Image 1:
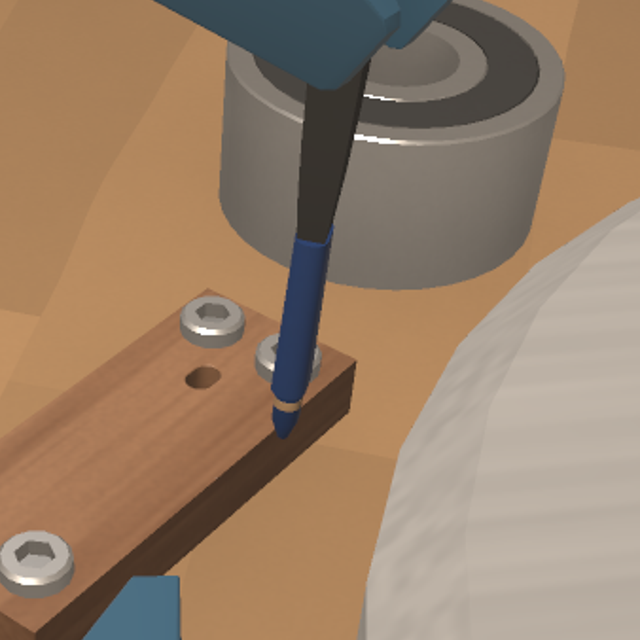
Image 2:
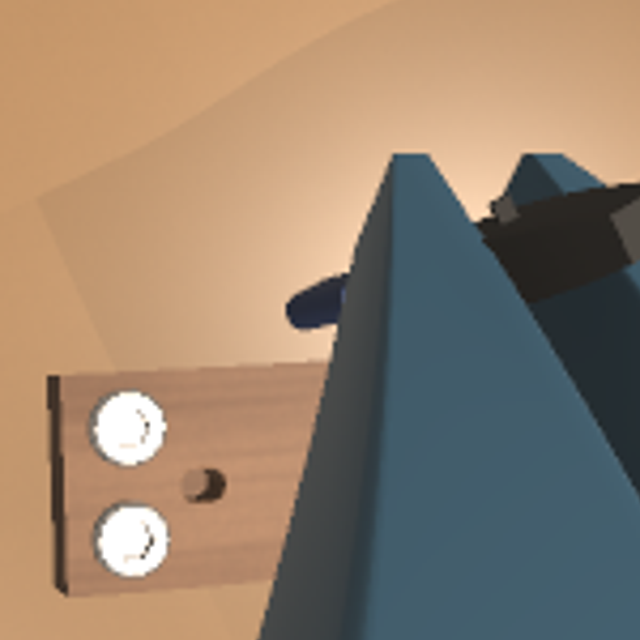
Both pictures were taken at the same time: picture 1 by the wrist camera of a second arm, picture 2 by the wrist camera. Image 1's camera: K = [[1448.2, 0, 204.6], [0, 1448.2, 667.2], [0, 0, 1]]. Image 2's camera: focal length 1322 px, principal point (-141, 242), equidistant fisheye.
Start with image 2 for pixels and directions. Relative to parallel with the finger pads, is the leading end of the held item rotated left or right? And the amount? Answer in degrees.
right, 4.5 deg

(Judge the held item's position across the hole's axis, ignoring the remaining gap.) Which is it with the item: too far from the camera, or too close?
Too far from the camera, 6.8 mm.

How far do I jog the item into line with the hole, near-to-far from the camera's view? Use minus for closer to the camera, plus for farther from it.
-6.8 mm

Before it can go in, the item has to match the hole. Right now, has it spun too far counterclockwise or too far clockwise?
counterclockwise

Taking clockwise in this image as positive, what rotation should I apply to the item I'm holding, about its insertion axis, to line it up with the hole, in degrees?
+23.6°

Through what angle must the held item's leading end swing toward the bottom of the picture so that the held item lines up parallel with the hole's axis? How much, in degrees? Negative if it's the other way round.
0.4

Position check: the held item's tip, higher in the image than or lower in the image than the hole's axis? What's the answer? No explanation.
higher

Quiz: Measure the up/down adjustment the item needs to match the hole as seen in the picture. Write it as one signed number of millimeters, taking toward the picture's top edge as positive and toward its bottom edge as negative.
-15.1 mm

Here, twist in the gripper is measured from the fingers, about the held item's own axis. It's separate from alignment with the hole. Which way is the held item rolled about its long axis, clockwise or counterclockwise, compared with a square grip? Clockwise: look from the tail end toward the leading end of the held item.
counterclockwise

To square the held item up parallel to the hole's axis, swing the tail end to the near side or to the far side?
far side

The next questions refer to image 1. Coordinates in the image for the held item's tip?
(283, 434)

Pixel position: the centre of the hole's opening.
(203, 376)

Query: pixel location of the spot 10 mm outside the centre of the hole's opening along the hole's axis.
(207, 291)

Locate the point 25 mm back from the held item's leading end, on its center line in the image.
(323, 172)

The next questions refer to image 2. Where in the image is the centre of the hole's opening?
(203, 485)

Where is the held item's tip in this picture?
(299, 308)

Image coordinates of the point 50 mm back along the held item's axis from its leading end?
(566, 243)

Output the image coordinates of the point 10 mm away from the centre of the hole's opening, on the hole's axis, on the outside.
(238, 493)

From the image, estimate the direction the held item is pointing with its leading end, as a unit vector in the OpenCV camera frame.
[0.06, 0.11, 0.99]

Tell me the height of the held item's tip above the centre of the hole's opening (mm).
5.4 mm

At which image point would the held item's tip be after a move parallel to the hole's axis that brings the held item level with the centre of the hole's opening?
(278, 312)

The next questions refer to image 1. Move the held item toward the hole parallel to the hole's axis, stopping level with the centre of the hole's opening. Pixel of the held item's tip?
(278, 479)

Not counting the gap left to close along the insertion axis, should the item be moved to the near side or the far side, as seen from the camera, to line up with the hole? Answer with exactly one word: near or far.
far
